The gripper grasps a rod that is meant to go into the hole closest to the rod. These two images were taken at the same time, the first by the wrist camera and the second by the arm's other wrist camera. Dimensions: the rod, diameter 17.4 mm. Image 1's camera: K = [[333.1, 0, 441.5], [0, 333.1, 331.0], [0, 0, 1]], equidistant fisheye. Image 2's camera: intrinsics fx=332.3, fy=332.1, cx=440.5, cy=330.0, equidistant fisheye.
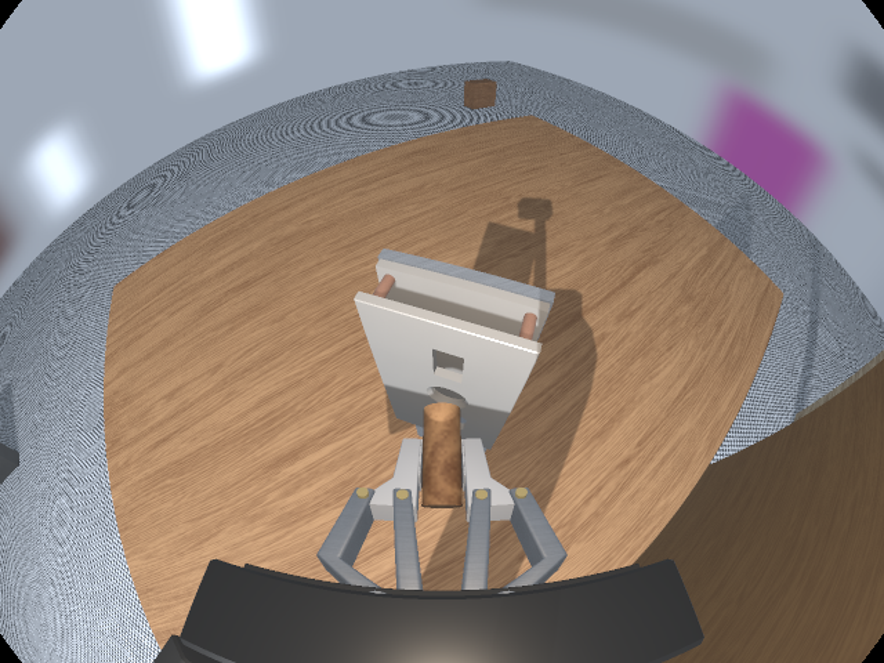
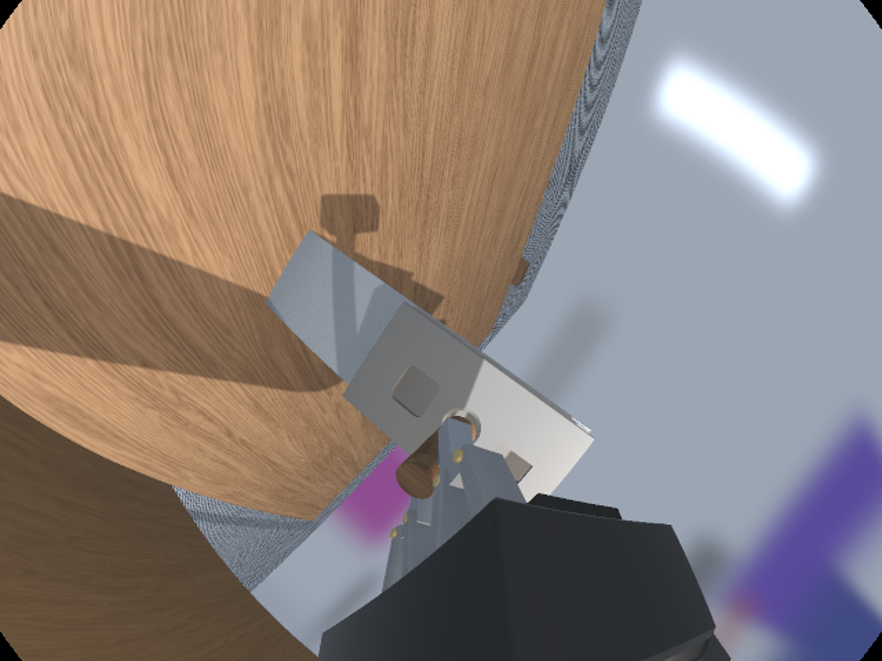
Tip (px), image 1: (442, 409)
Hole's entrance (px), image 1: (447, 397)
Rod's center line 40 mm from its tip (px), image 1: (442, 493)
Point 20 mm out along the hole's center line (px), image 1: (432, 434)
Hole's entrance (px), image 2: (460, 427)
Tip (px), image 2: (459, 431)
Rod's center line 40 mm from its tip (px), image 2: (421, 474)
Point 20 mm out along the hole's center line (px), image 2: (451, 434)
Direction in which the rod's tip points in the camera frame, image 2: [0.43, -0.19, 0.88]
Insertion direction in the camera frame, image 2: [0.27, 0.11, 0.96]
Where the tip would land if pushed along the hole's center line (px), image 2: (462, 428)
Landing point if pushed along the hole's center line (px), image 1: (447, 396)

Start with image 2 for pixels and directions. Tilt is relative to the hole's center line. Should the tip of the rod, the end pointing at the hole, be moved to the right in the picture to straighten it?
No

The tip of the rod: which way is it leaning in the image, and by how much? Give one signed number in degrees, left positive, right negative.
-10°

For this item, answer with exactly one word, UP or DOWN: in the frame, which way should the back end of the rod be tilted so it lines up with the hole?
UP

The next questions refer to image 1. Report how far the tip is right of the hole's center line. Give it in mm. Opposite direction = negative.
0
